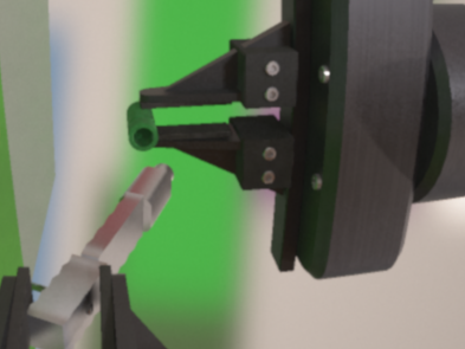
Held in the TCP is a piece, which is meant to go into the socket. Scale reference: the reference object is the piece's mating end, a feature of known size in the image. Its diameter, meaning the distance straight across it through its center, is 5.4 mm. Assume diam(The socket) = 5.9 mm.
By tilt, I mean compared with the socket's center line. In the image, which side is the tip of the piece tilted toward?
Right
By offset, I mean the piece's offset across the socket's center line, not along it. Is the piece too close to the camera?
Yes.
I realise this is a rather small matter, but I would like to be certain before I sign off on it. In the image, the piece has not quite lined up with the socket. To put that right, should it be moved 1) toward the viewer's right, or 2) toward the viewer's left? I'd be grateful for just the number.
2
